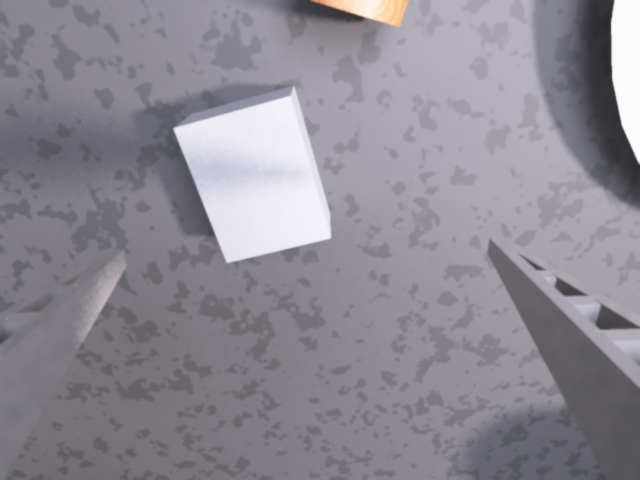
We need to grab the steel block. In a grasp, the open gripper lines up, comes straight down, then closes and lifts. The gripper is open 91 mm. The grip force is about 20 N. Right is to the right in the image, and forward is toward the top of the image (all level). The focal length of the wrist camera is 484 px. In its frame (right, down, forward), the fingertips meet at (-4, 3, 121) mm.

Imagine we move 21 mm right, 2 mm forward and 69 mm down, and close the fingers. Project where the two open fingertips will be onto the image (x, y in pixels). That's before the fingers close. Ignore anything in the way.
(246, 168) and (488, 160)

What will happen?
A finger hits the steel block on the way in.

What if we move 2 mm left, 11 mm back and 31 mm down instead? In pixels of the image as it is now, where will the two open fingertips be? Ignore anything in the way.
(160, 242) and (446, 233)

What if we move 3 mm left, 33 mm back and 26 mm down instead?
(160, 309) and (438, 300)

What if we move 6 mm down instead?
(133, 247) and (481, 236)

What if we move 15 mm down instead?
(145, 231) and (471, 221)

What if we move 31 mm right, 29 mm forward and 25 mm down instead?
(254, 119) and (592, 106)

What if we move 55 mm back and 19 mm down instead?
(174, 376) and (445, 368)
